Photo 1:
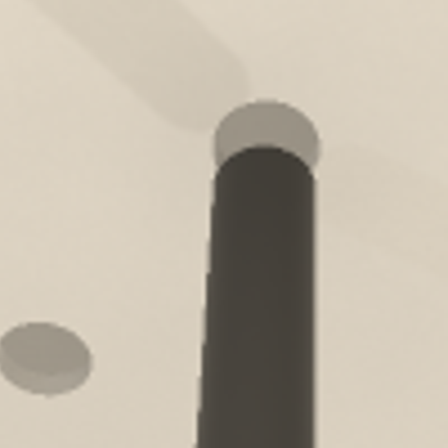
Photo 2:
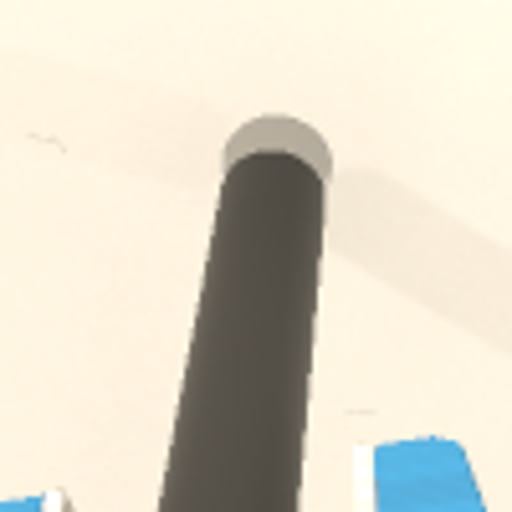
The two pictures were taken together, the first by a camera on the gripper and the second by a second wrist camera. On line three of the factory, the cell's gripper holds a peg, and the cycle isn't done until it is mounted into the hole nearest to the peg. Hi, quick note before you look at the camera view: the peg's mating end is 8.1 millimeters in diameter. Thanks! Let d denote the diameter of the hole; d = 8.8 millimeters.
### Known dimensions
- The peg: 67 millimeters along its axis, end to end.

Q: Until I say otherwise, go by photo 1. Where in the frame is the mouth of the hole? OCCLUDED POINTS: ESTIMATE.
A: (266, 148)
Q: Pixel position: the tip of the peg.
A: (264, 189)
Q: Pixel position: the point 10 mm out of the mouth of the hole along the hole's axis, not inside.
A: (264, 225)
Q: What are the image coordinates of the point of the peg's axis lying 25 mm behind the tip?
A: (257, 408)
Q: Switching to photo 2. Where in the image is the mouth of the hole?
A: (277, 165)
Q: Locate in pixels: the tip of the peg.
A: (272, 198)
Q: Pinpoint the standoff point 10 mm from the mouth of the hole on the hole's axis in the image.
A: (268, 227)
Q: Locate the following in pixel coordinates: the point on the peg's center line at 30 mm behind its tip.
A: (240, 429)
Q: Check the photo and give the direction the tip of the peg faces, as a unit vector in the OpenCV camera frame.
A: [0.10, -0.33, 0.94]
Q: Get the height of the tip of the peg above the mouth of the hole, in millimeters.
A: 5.5 mm
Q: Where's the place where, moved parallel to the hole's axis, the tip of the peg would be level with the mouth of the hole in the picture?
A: (277, 165)
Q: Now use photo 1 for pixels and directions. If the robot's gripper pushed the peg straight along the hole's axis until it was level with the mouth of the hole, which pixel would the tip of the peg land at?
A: (265, 148)
